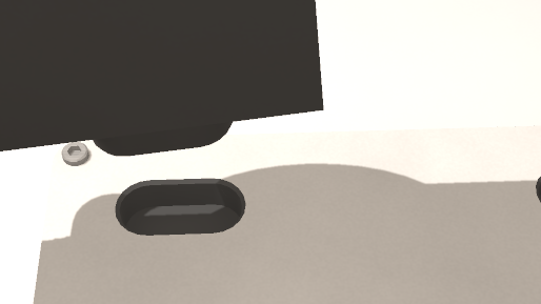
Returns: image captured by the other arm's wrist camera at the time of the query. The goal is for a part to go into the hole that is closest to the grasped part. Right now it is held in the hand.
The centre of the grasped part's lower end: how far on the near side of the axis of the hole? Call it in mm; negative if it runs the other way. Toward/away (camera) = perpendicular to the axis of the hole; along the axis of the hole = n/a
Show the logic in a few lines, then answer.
Bottom at (164, 126), hole at (180, 206)
Gap along the axis ≈ 32.9 mm
Pushed straight in, it lands at (180, 230)
Its miss has a component of 24.4 px to the near side
Scale that way ≈ 3.55 px/mm
Offset = 24.4 / 3.55 = 6.9 mm
=> 6.9
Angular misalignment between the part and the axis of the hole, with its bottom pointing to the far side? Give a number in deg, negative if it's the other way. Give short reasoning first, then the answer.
Bottom at (164, 126)
20 mm back along its center line: (132, 39)
If it were straight, that would be at (149, 36)
The difference has a component of 0.7 px to the near side
At about 4.26 px/mm, that's 0.7 / 4.26 = 0.2 mm
Its top leans asin(0.2 / 20) = 1° that way, so its bottom points to the far side
=> 1
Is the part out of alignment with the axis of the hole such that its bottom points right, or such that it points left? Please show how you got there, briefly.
Bottom at (164, 126)
20 mm back along its center line: (132, 39)
If it were straight, that would be at (149, 36)
The difference has a component of 18.0 px left
At about 6.35 px/mm, that's 18.0 / 6.35 = 2.8 mm
Its top leans asin(2.8 / 20) = 8° that way, so its bottom points right
=> right
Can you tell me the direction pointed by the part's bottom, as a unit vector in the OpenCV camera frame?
[0.13, 0.47, 0.87]
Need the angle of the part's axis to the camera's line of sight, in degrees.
45°
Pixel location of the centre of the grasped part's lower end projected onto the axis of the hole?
(164, 98)
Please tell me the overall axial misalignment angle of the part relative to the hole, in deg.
8°
